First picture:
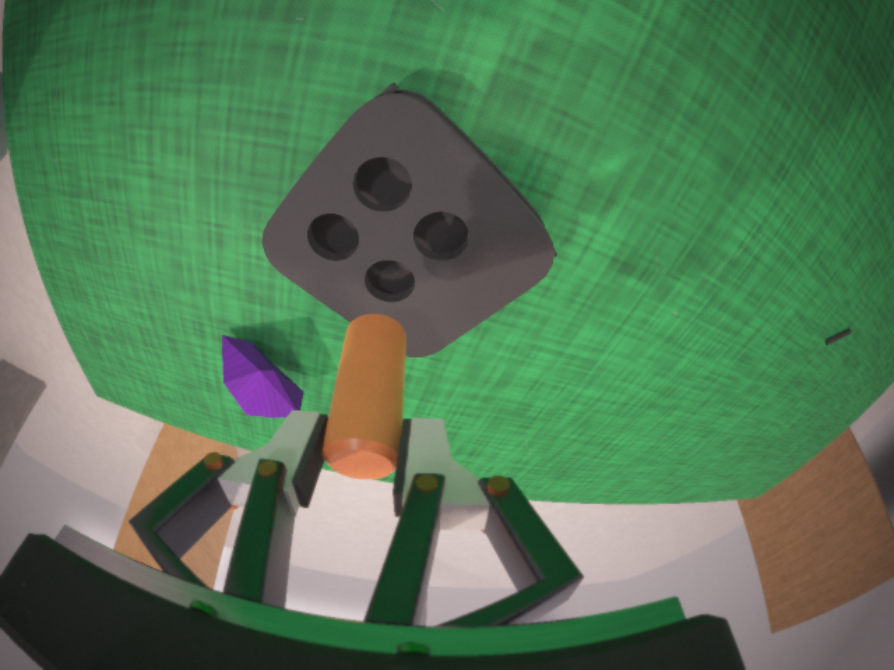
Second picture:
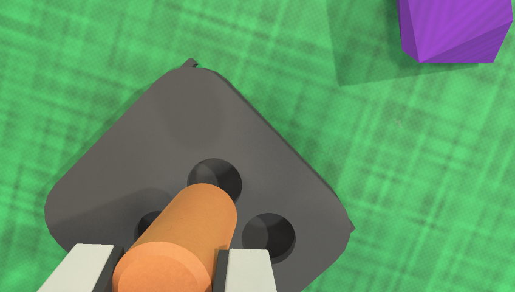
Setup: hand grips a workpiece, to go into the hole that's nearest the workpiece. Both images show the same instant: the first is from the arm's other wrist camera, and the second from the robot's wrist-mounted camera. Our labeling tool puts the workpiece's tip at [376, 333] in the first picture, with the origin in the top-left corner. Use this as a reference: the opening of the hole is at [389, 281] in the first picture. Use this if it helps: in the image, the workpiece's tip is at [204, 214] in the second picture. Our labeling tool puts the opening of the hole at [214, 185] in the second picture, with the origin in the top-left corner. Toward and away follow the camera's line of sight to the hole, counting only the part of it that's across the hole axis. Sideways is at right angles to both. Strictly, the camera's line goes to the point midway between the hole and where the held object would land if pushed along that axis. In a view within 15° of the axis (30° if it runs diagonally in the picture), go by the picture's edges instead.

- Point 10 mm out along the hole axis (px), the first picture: [386, 296]
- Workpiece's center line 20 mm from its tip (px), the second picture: [190, 238]
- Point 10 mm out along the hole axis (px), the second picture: [211, 192]
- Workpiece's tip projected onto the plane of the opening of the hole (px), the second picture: [215, 187]
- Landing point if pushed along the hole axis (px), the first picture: [388, 280]

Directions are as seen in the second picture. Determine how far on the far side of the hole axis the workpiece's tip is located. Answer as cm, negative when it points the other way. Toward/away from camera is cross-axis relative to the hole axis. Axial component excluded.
+0.1

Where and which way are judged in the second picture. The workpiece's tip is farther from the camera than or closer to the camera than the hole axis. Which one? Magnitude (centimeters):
0.1 cm farther

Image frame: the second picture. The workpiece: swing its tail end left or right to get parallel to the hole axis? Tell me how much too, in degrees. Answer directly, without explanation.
2 deg right

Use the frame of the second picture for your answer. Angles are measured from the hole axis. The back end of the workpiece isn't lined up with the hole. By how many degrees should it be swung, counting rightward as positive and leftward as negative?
+2°

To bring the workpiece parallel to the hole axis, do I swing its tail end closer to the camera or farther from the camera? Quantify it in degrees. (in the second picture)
1 deg closer

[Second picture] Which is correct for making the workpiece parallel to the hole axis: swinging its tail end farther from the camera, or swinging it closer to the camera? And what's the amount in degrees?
1 deg closer
